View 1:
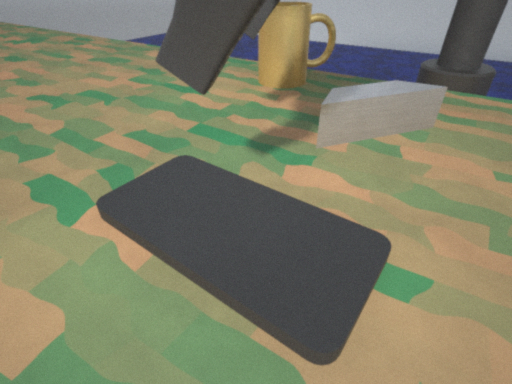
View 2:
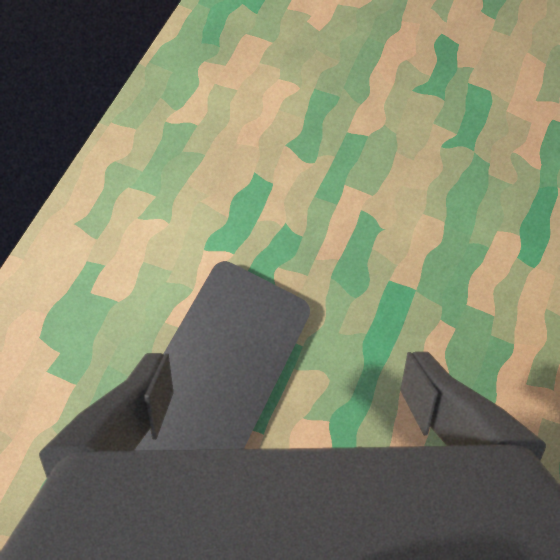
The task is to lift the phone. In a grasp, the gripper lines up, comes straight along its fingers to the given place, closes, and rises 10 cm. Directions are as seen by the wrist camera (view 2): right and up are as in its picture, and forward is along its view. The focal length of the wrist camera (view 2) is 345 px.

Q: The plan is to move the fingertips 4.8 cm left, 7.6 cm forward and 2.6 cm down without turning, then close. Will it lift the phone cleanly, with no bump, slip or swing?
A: No.

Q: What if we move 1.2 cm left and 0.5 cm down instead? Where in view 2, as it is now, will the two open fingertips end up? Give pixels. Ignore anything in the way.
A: [145, 383] and [377, 381]

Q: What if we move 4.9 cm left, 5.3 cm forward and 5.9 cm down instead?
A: [119, 446] and [294, 443]

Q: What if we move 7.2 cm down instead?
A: [171, 530] and [403, 525]

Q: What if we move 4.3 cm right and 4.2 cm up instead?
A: [266, 280] and [496, 281]

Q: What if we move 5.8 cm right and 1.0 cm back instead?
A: [300, 379] and [545, 377]

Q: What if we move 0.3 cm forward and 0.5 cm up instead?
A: [173, 360] and [401, 358]

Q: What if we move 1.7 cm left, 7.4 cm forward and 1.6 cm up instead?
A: [181, 319] and [339, 319]
